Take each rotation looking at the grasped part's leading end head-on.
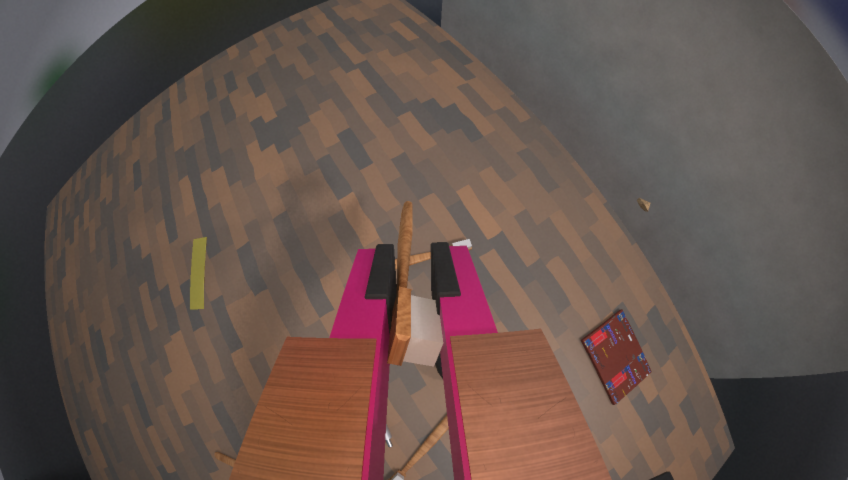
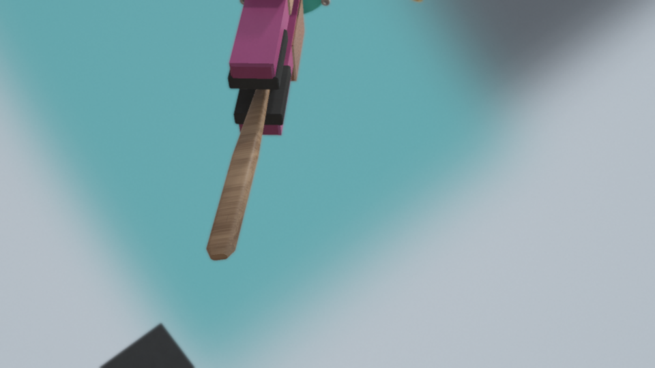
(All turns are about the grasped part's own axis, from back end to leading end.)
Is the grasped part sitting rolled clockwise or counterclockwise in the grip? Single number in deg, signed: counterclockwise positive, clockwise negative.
16.3
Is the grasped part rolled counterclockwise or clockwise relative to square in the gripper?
Counterclockwise
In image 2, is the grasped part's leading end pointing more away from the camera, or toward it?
Toward
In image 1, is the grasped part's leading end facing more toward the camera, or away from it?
Away
